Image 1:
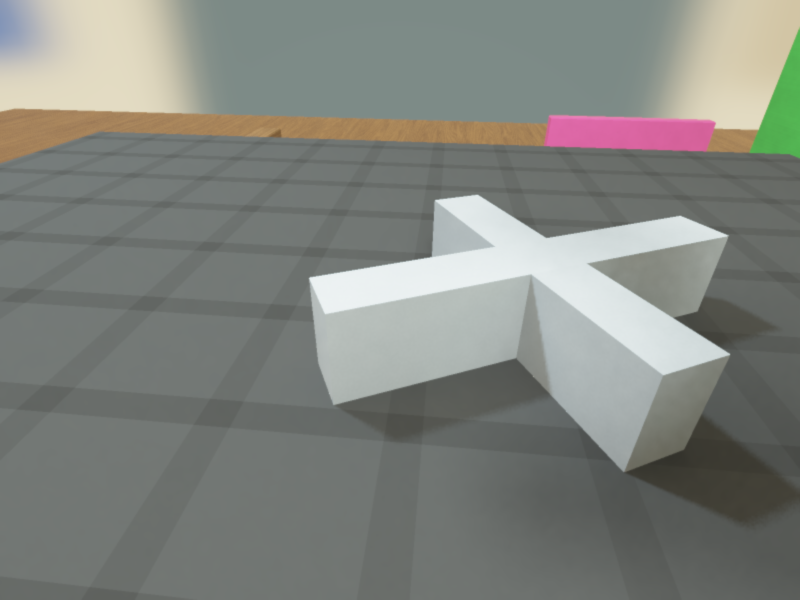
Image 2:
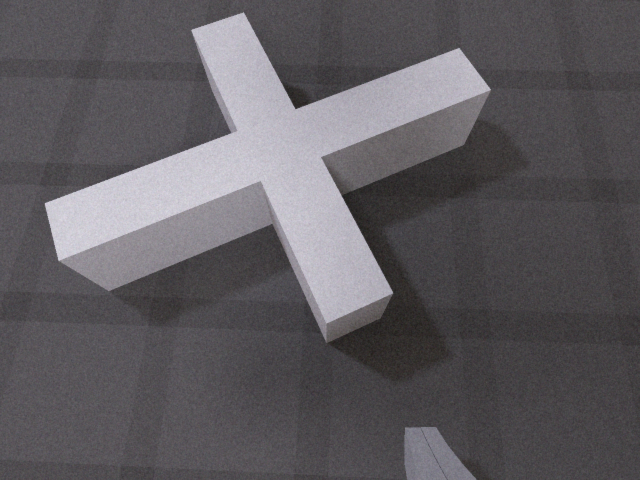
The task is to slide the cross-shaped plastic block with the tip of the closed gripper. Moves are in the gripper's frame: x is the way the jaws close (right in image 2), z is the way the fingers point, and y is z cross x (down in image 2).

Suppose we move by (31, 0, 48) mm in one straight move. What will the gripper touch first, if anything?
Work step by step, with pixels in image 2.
Path of the gripper's tip: (419, 442) to (471, 371)
Height above the table: 19 mm to -23 mm
After 24 mm, a finger hits the table at (444, 420).
Answer: The table

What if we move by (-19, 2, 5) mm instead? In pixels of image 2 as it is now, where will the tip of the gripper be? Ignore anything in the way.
(355, 438)

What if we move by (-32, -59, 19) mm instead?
(310, 236)
